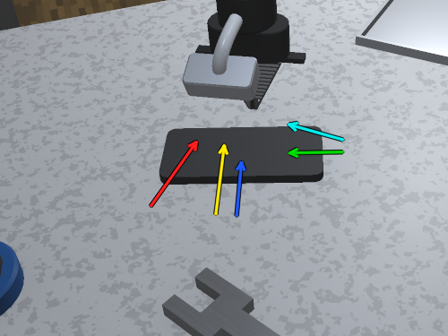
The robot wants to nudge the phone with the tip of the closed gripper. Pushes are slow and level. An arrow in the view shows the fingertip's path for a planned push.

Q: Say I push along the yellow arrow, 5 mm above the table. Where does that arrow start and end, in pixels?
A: From [215, 214] to [224, 145]

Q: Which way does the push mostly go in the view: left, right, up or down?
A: up

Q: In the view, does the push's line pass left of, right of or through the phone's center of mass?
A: Left of it

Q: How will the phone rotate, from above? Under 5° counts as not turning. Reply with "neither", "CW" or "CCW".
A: CW
